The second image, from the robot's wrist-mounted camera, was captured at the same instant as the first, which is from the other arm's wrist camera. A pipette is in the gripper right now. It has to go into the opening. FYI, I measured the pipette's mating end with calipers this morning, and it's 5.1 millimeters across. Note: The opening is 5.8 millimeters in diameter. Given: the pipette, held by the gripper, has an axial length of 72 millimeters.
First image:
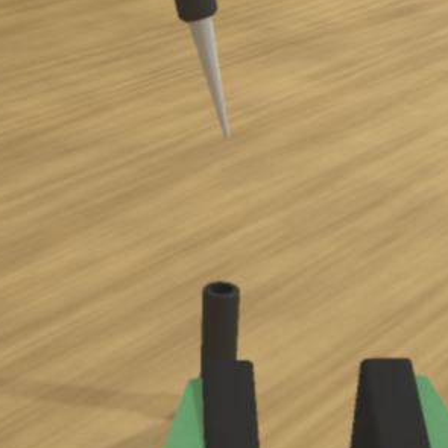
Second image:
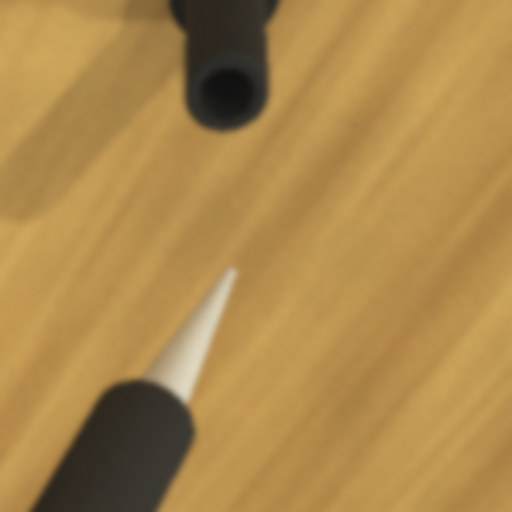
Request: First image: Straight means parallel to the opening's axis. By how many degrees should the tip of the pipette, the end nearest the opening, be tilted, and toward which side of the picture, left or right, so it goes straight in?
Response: 15.1° to the left
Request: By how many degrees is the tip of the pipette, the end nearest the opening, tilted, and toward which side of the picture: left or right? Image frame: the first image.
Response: 15.1° to the right
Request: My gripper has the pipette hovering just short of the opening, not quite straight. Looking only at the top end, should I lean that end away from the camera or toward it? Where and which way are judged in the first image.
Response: Toward the camera.
